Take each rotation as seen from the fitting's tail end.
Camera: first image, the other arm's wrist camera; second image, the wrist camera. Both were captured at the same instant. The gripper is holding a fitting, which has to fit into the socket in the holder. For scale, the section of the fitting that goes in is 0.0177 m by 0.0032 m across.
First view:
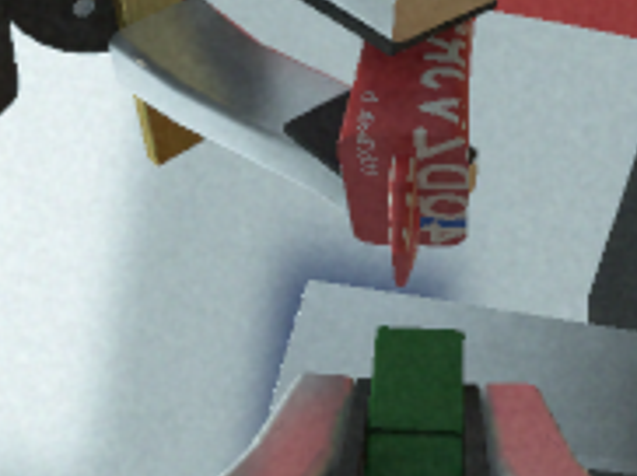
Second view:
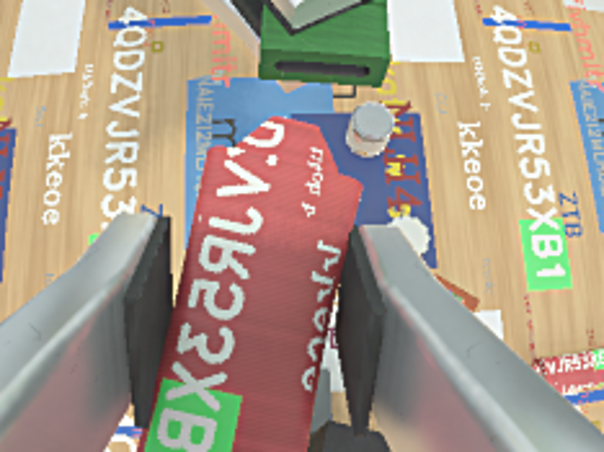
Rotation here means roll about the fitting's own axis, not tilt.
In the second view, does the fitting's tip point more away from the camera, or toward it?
away
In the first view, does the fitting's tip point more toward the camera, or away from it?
toward
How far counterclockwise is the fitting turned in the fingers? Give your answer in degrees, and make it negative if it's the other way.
-4
